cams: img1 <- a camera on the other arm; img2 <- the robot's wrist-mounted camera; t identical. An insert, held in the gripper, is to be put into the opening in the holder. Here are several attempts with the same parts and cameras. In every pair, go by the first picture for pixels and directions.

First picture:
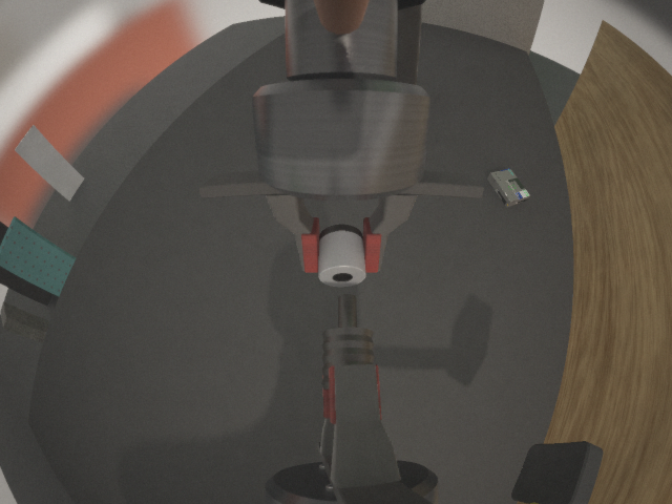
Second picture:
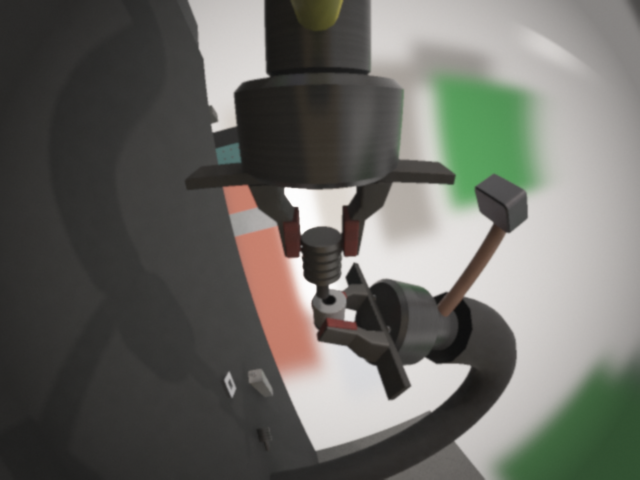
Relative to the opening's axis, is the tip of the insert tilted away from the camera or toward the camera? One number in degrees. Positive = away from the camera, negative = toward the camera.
0
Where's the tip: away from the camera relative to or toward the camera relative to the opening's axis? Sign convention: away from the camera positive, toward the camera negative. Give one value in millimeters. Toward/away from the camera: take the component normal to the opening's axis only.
5
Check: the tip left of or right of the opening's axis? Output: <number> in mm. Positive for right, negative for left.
2
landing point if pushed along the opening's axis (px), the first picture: (346, 281)

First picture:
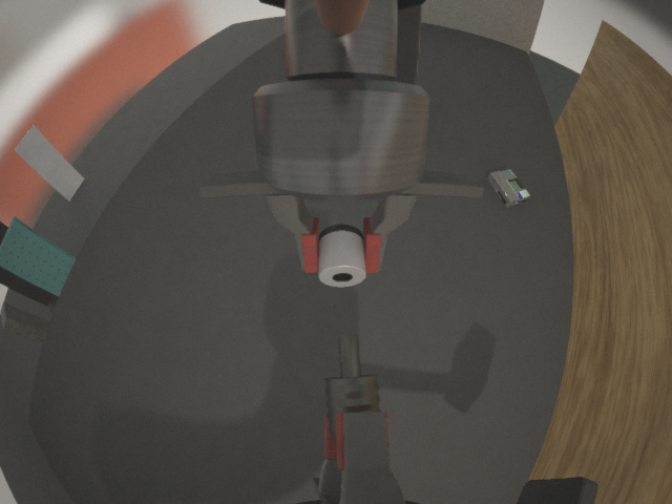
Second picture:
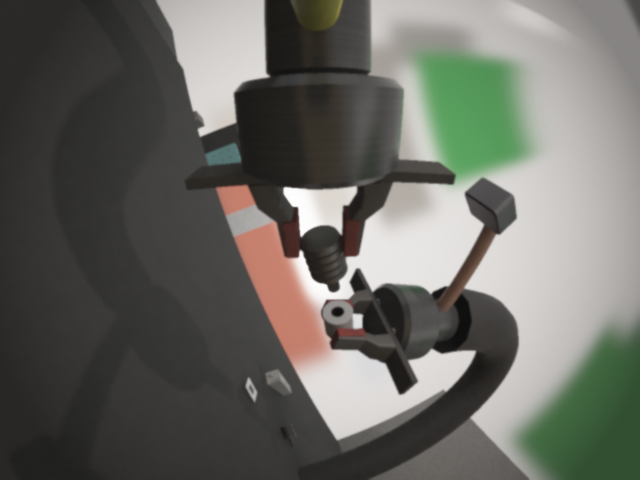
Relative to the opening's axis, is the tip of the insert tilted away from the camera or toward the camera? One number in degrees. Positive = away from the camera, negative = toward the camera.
-7
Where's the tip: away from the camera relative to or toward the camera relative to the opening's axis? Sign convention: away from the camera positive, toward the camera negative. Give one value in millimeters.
1
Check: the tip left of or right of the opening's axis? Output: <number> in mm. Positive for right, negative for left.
1
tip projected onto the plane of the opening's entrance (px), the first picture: (345, 278)

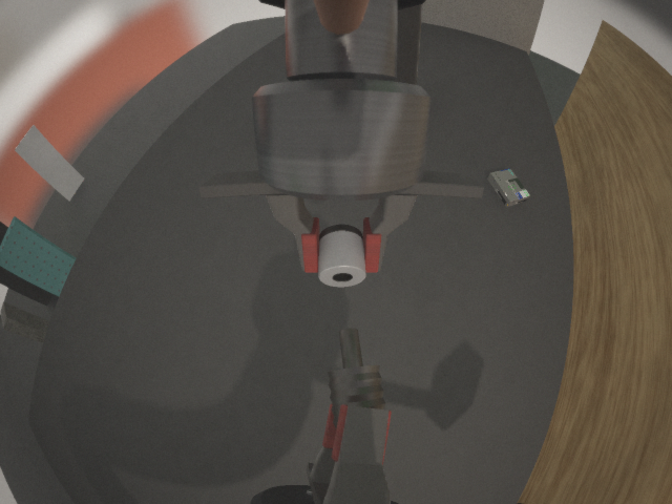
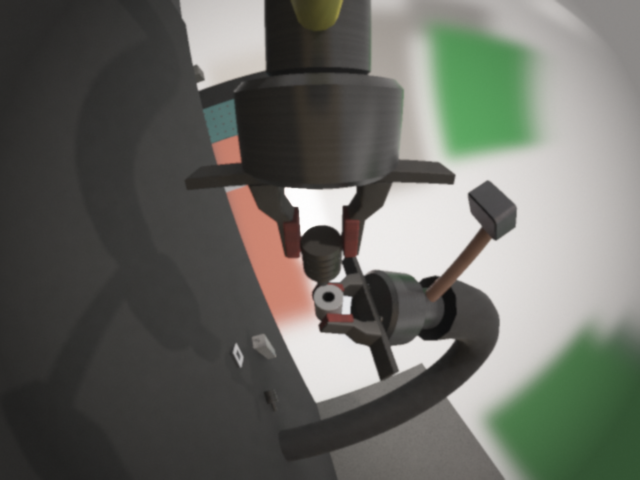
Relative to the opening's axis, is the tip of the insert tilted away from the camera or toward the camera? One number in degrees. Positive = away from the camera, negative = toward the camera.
-1
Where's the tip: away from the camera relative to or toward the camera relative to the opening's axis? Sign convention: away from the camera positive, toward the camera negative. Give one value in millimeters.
4
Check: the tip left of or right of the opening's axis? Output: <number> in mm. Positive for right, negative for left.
2
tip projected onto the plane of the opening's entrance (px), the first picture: (345, 281)

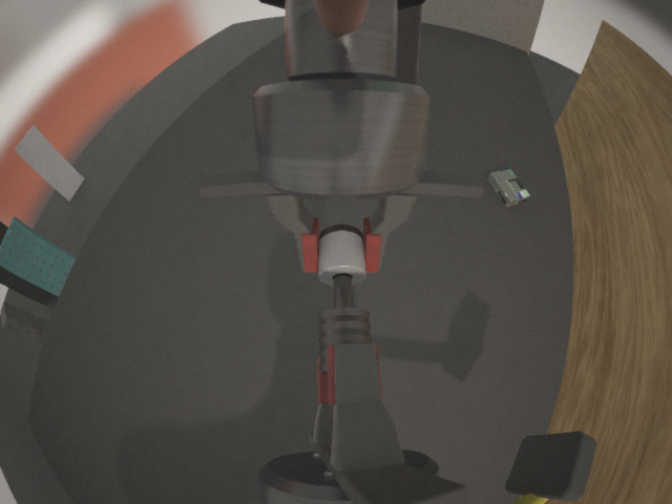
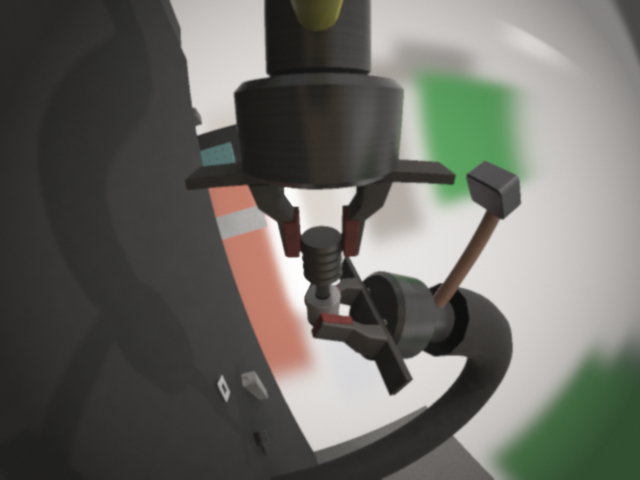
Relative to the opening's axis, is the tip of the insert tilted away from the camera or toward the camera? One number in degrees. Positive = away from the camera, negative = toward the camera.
0
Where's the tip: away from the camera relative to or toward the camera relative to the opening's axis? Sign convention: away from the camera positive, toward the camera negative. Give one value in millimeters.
0
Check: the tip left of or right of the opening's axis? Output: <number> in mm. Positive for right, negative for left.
0
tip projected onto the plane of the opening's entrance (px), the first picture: (342, 277)

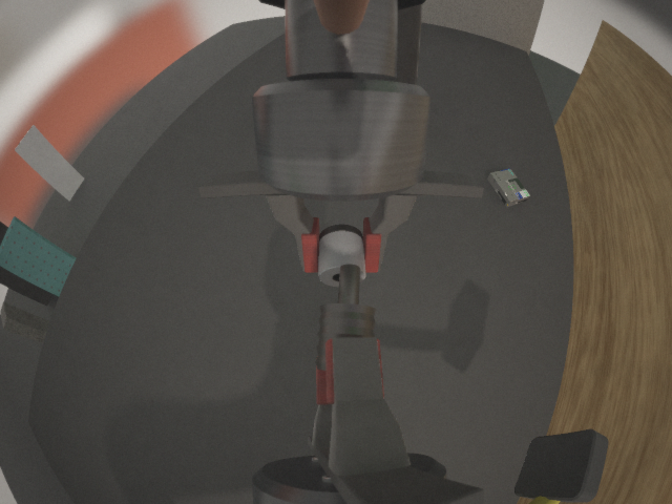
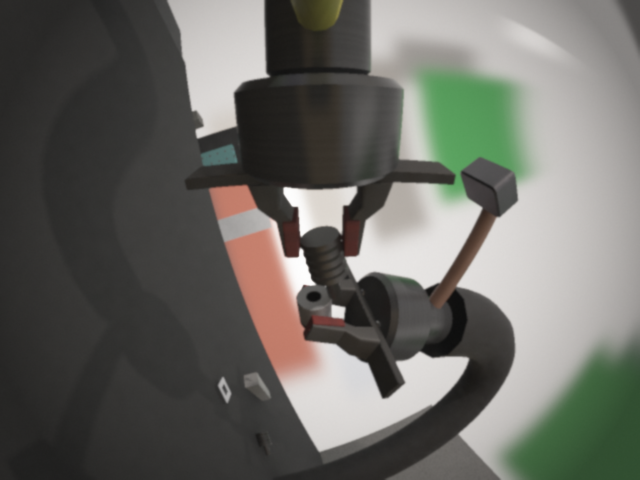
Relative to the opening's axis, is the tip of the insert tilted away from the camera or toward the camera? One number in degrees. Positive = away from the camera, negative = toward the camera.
-9
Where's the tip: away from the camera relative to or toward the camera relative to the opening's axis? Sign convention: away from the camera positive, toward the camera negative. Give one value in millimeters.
-13
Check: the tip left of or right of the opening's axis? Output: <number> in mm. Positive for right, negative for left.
4
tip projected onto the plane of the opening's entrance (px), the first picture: (350, 264)
